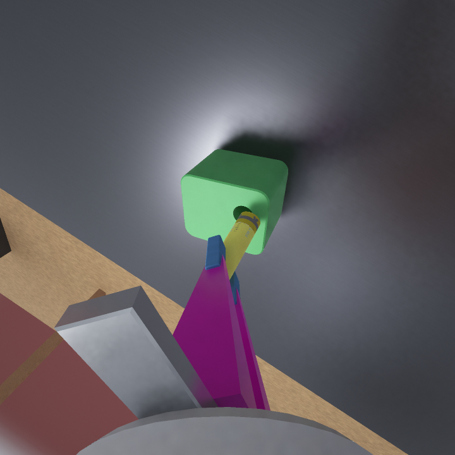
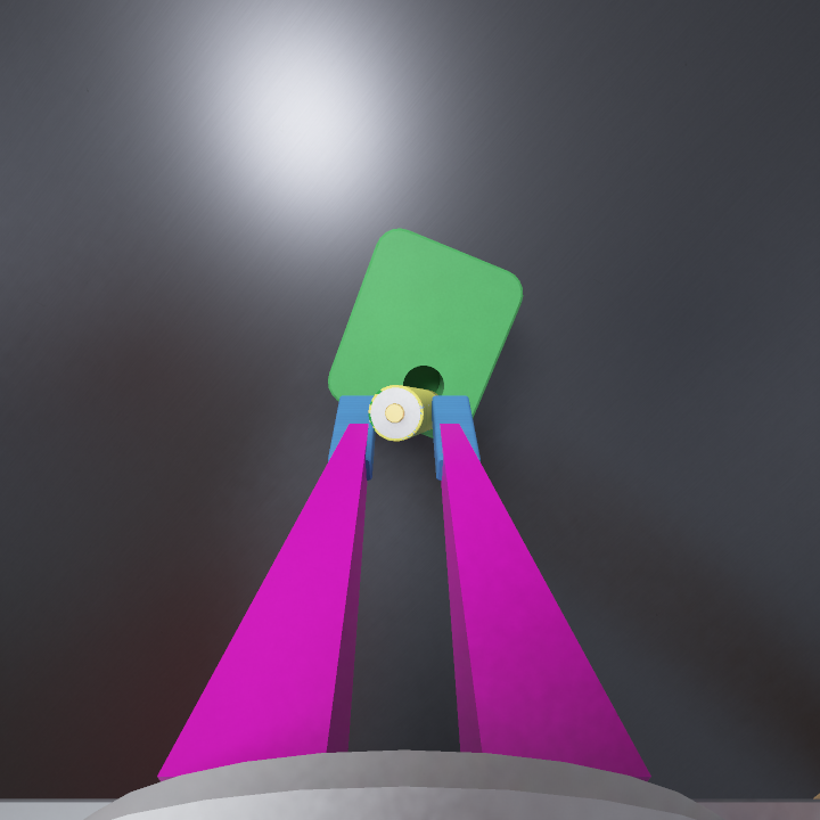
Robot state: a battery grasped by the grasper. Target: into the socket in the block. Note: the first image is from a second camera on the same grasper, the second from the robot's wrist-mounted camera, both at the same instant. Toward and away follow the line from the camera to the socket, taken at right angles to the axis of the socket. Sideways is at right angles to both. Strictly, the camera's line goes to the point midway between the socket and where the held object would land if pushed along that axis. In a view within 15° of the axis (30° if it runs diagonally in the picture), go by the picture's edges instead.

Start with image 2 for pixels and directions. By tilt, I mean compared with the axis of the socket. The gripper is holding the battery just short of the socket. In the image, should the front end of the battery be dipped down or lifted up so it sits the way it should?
up

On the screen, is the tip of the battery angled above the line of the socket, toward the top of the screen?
No

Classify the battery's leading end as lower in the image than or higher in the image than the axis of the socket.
Lower

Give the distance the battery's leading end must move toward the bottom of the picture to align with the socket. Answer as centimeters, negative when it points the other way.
-0.78

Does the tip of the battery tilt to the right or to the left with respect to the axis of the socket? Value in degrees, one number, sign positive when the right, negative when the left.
11

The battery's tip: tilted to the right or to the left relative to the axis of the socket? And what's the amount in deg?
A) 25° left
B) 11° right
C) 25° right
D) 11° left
B
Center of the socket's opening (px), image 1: (243, 215)
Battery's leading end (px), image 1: (250, 219)
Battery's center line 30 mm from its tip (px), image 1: (229, 254)
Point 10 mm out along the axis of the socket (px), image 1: (237, 223)
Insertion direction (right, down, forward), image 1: [0.41, -0.57, 0.71]
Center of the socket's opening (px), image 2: (423, 386)
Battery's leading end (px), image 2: (424, 410)
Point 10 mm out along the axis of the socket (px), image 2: (424, 389)
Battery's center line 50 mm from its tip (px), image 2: (395, 413)
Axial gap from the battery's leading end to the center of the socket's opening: 0.61 cm
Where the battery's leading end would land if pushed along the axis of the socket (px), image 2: (424, 407)
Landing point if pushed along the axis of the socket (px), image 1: (253, 214)

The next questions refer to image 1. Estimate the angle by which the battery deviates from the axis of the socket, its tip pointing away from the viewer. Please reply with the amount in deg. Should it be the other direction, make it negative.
-13

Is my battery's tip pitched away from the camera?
No.
